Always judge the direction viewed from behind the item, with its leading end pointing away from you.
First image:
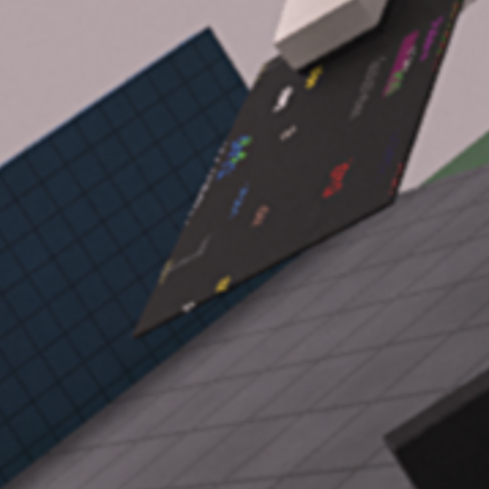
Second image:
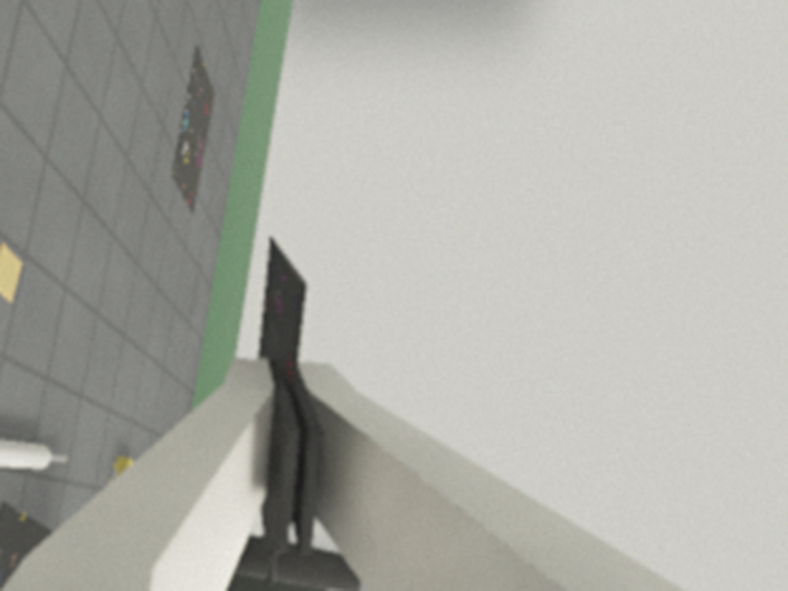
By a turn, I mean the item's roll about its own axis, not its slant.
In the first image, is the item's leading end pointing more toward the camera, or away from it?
toward
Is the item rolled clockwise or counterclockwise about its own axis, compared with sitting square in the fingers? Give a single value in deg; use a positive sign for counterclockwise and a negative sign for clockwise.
-2
